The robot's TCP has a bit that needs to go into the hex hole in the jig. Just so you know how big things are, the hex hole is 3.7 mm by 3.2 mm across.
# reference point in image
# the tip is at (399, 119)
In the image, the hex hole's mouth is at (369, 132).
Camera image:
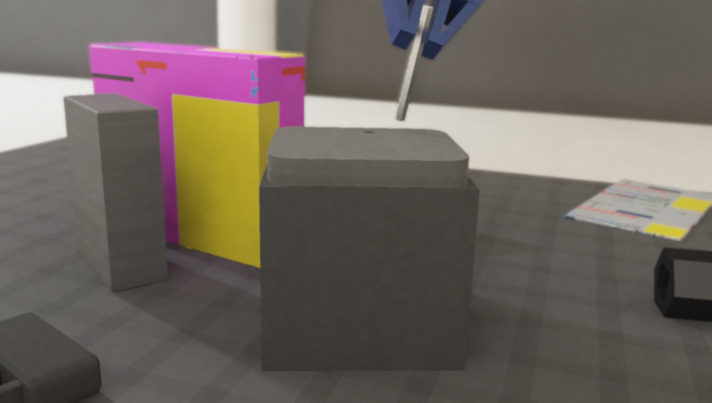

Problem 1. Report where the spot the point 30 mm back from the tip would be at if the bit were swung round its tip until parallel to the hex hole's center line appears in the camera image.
(404, 11)
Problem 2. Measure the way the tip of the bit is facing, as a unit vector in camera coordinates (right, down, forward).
[-0.20, 0.89, 0.42]
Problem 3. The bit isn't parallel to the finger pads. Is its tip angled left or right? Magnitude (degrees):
Right, 9 degrees
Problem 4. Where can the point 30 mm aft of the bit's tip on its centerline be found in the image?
(425, 15)
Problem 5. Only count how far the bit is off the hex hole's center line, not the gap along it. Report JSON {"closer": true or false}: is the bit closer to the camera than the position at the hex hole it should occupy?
{"closer": false}
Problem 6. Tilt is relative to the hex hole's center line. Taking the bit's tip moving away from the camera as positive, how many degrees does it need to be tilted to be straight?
-9°
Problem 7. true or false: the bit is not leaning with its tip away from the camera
false
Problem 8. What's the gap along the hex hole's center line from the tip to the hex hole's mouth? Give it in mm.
3.0 mm
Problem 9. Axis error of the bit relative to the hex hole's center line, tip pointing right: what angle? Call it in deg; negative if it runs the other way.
-11
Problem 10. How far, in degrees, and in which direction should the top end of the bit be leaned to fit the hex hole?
11° to the left
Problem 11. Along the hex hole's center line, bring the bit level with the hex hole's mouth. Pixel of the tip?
(399, 130)
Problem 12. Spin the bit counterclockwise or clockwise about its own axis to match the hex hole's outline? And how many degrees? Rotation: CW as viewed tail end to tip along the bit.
Hard to tell from this view: probably between 15 degrees clockwise and 27 degrees counterclockwise. A closer look or another angle would help.
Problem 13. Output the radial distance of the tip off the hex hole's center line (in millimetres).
9.6 mm
